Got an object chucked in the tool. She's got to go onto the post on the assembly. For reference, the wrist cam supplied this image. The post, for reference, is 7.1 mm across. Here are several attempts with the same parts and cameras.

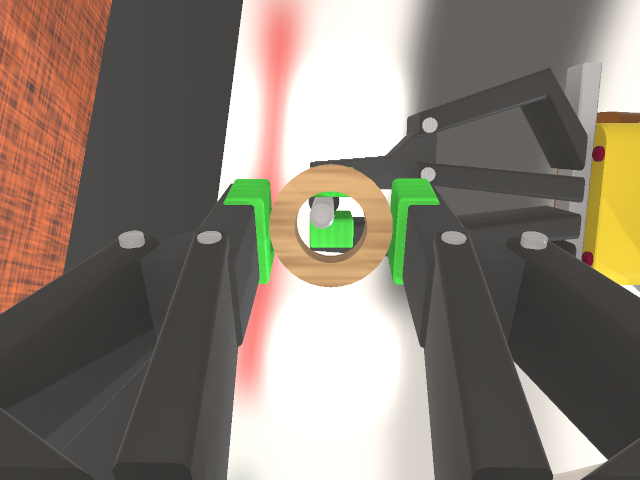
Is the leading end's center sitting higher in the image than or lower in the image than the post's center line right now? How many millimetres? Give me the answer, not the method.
lower, 1 mm

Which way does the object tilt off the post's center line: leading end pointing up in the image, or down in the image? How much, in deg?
0°

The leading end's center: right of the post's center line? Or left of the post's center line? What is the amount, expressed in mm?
right, 3 mm

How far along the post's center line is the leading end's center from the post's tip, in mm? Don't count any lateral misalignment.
Hard to tell from nearly end-on: probably 0 to 6 mm. A look from the side would help.

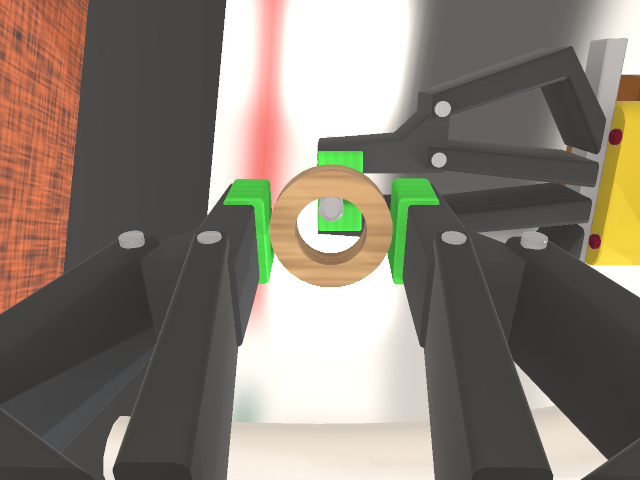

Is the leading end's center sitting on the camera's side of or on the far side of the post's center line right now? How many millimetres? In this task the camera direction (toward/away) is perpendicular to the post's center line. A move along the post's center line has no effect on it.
far side, 2 mm

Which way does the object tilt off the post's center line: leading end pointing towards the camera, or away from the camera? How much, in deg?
0°

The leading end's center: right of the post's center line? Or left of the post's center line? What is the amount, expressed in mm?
0 mm
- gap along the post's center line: 2 mm

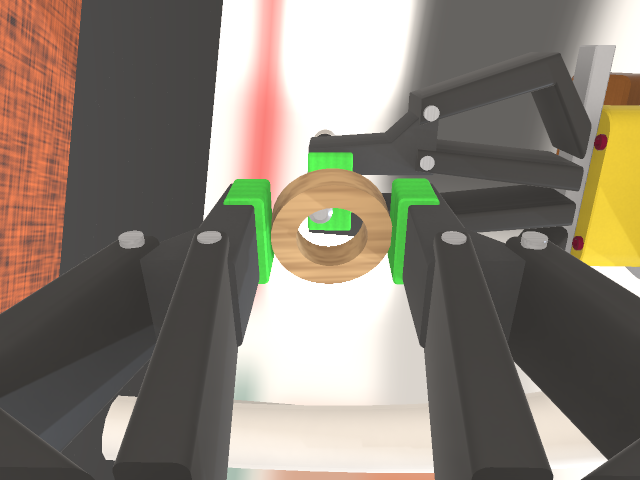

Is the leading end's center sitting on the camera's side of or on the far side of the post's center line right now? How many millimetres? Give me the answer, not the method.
0 mm

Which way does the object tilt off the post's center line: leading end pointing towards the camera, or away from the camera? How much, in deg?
towards, 14°

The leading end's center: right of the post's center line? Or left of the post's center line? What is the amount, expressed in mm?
right, 3 mm
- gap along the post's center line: 5 mm

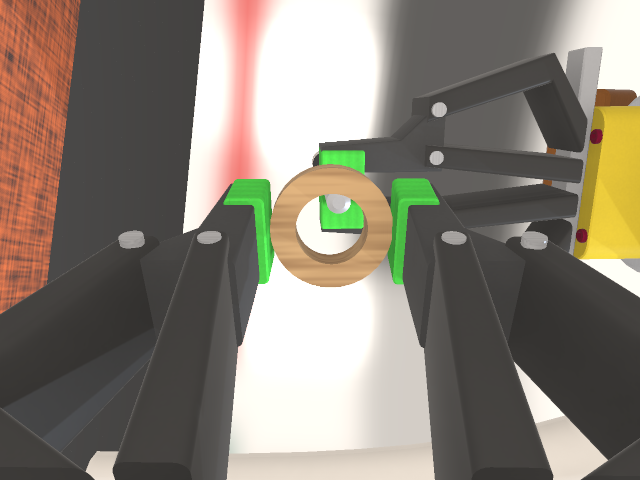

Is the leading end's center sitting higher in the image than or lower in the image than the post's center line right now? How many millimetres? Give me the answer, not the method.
lower, 4 mm

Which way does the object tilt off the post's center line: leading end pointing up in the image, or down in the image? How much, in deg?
0°

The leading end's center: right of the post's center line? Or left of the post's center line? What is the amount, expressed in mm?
left, 3 mm

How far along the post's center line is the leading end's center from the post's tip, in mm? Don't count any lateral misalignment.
Hard to tell from nearly end-on: probably 0 to 12 mm. A look from the side would help.

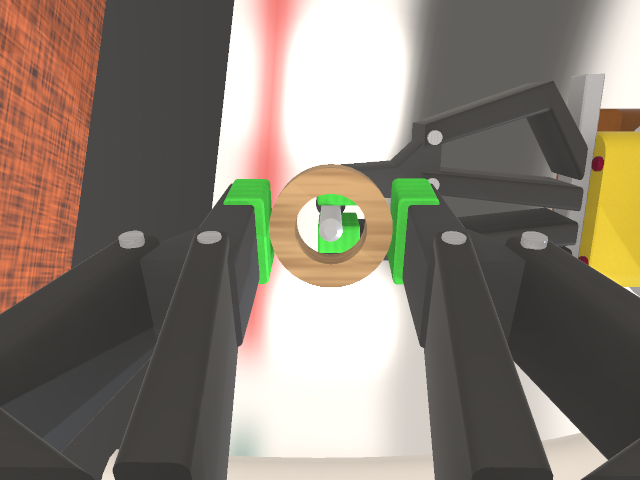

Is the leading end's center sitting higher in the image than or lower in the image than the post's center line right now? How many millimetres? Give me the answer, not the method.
higher, 5 mm

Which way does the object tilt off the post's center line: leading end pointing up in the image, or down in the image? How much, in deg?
0°

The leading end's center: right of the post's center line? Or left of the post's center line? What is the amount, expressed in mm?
0 mm

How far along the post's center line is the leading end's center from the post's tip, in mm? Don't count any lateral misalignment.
Hard to tell from nearly end-on: probably 0 to 12 mm. A look from the side would help.

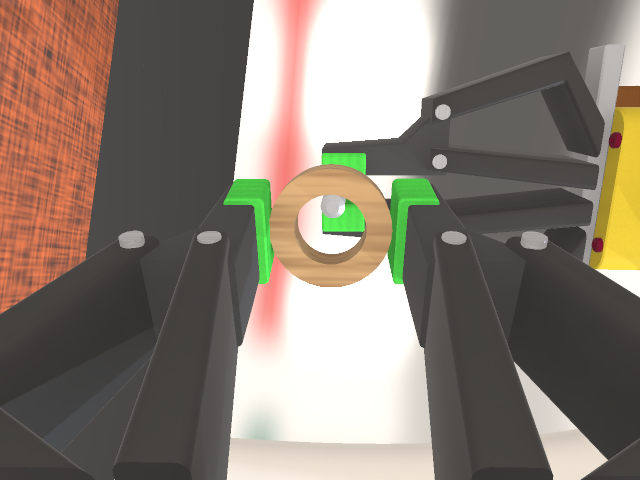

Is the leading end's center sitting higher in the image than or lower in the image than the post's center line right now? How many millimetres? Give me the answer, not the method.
lower, 2 mm

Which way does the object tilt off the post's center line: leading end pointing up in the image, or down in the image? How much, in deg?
0°

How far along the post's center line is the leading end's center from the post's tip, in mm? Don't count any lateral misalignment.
Hard to tell from nearly end-on: probably 0 to 11 mm. A look from the side would help.

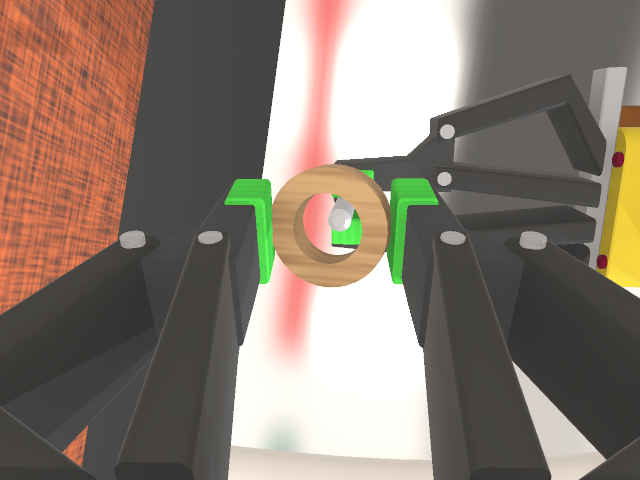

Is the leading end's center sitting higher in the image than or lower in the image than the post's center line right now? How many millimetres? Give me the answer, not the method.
higher, 3 mm

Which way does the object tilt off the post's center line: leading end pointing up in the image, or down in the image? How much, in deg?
down, 1°

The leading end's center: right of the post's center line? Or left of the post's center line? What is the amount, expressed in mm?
0 mm

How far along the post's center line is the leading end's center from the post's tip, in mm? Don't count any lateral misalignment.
Hard to tell from nearly end-on: probably 2 to 17 mm. A look from the side would help.

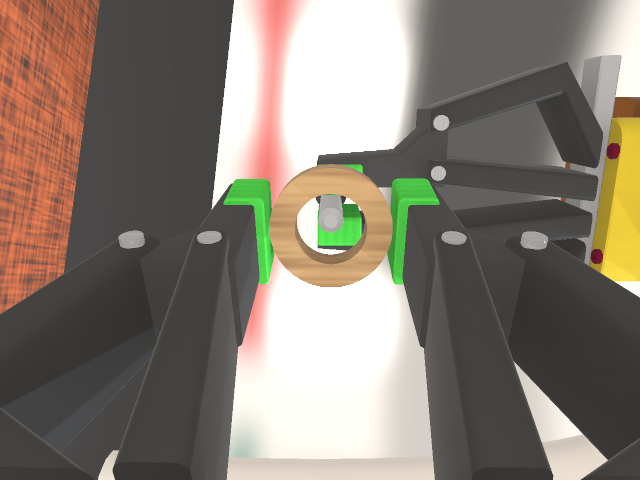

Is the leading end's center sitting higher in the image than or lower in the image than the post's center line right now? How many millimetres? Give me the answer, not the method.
0 mm

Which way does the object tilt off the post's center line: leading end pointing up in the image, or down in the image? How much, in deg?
0°

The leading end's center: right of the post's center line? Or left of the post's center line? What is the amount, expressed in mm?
0 mm

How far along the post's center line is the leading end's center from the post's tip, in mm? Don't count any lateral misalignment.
Hard to tell from nearly end-on: probably 0 to 4 mm. A look from the side would help.
